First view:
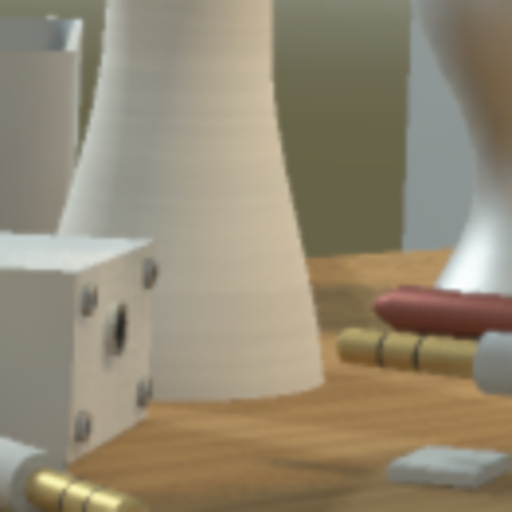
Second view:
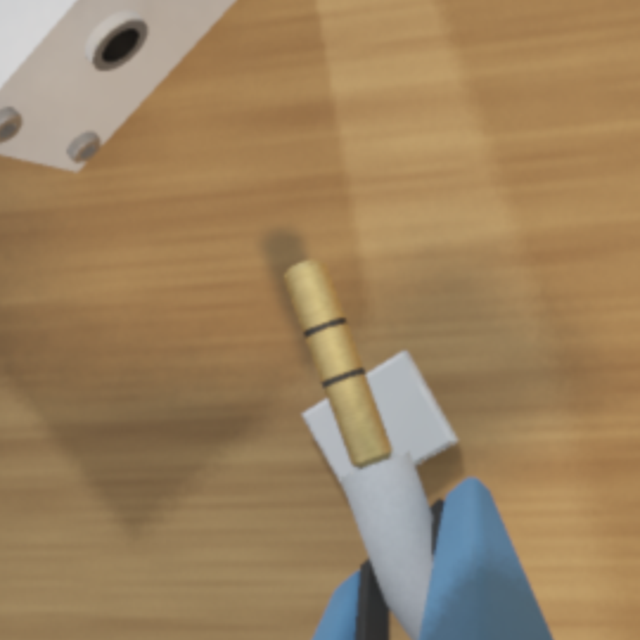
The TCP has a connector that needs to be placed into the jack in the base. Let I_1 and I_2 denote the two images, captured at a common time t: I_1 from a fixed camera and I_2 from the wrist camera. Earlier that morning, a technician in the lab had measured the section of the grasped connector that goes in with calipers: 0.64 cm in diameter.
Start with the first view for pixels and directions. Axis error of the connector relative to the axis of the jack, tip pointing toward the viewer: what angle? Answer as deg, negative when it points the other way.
-20

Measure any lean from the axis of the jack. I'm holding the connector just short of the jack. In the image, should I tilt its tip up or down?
Down

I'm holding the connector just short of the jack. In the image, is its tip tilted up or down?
Up
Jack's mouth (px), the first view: (120,329)
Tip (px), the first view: (342,345)
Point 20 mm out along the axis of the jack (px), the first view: (227,335)
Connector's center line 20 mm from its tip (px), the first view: (438,357)
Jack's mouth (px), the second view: (120,45)
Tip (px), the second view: (302,264)
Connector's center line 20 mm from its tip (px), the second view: (350,398)
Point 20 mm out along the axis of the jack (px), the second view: (207,151)
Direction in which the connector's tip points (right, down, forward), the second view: [-0.34, -0.94, -0.05]
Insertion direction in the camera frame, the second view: [-0.63, -0.77, 0.06]
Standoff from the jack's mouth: 41 mm
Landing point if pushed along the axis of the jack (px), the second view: (122,46)
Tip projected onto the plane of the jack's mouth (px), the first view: (120,333)
